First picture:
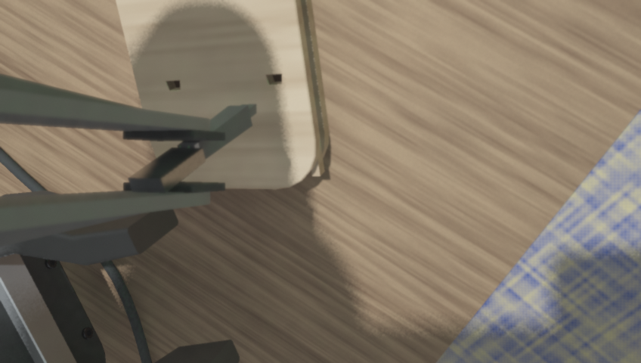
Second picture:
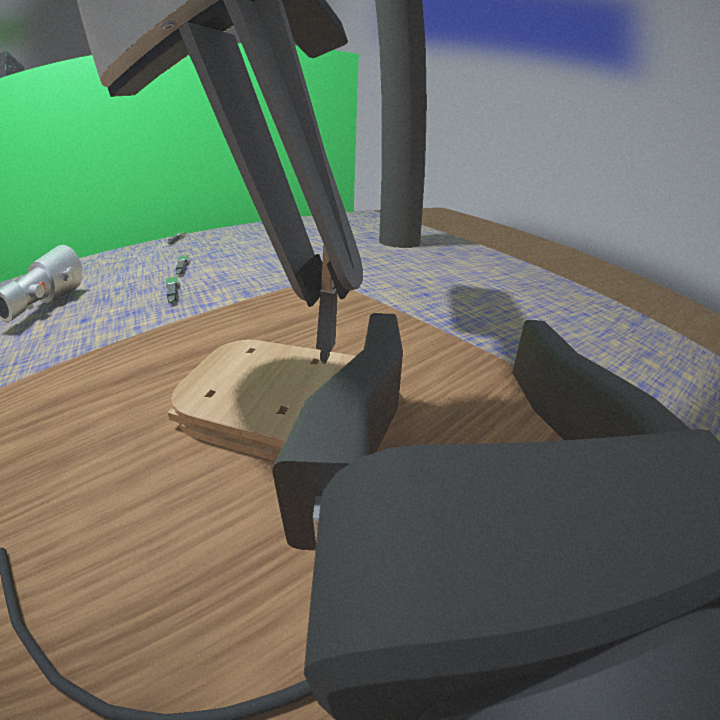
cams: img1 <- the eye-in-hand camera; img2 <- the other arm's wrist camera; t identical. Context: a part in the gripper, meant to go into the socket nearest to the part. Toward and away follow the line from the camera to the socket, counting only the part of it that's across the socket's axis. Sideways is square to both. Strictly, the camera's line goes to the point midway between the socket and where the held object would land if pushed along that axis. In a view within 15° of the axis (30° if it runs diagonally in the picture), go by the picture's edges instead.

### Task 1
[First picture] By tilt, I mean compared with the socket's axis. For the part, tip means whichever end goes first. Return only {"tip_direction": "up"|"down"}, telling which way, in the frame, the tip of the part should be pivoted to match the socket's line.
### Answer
{"tip_direction": "down"}

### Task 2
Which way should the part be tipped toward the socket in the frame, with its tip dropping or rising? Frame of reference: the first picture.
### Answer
dropping

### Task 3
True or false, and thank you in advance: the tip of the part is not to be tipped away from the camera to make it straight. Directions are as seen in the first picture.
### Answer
False

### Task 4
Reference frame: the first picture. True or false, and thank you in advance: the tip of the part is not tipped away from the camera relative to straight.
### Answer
True

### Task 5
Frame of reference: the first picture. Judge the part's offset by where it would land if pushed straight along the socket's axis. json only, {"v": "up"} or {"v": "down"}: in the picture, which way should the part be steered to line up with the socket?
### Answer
{"v": "up"}

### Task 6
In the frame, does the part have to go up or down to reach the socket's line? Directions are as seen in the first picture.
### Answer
It has to go up in the frame.

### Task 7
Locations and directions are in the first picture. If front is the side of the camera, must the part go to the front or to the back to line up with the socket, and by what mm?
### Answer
To the front, 9.0 mm.

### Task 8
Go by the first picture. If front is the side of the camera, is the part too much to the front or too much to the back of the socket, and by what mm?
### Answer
Too much to the back, 9.0 mm.

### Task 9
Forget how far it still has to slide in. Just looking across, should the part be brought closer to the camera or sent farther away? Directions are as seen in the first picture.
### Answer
closer
